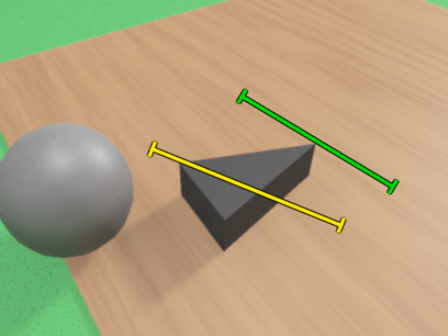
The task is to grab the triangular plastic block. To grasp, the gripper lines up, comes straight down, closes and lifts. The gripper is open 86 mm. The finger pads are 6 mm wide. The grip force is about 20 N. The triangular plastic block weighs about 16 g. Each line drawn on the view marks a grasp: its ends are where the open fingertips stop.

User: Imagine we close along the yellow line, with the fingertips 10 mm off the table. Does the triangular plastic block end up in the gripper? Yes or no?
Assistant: Yes
